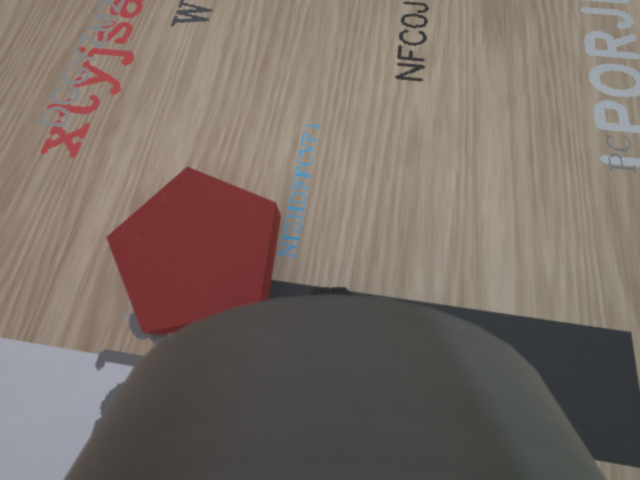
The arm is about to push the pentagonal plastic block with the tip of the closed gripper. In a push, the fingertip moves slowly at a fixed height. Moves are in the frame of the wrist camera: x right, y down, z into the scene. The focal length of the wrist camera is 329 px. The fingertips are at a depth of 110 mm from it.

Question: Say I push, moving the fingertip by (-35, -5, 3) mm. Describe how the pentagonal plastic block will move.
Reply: It slides, and turns clockwise by about 20° (seen from above).
